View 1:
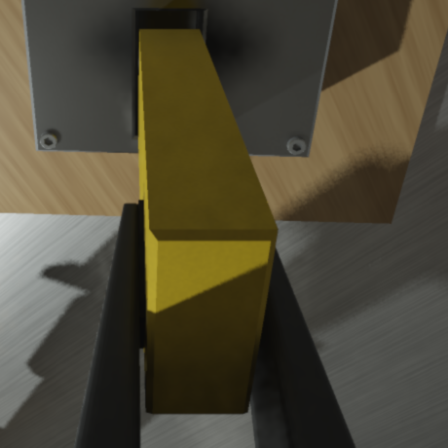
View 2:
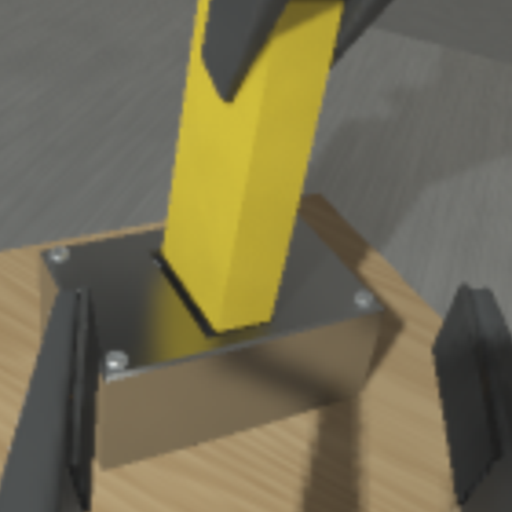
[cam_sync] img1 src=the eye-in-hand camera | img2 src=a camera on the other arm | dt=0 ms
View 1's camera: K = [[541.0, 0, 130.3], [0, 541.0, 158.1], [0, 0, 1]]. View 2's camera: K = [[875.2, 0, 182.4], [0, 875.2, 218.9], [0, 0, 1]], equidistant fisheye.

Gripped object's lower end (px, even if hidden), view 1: (167, 89)
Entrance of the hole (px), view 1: (167, 78)
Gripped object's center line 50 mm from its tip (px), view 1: (178, 166)
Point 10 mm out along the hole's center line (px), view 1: (167, 89)
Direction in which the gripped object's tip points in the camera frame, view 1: [0.00, -0.49, 0.87]
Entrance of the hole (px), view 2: (208, 285)
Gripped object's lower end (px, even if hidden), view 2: (213, 288)
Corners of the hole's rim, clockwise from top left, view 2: (152, 252), (209, 241), (269, 320), (208, 335)
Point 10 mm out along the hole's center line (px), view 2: (212, 260)
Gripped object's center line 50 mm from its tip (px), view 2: (239, 151)
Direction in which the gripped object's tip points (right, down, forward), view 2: [-0.13, 0.83, 0.55]
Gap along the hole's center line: 1 mm
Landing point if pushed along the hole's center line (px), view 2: (213, 291)
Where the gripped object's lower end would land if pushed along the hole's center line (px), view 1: (166, 88)

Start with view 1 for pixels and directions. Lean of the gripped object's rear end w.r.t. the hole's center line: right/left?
Right

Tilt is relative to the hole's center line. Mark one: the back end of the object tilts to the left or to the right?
right

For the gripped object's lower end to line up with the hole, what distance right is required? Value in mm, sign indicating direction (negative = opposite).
0

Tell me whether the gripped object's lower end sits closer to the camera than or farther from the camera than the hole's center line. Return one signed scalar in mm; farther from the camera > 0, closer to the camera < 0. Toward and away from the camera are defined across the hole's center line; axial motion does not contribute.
3

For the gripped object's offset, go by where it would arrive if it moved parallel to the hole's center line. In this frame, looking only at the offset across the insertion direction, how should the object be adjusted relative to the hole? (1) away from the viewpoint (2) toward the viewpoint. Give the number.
2

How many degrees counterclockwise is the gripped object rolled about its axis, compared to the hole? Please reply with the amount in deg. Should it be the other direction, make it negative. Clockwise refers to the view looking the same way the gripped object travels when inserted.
0

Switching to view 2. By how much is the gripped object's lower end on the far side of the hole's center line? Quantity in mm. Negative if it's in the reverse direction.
-3

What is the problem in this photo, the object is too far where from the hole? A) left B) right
B
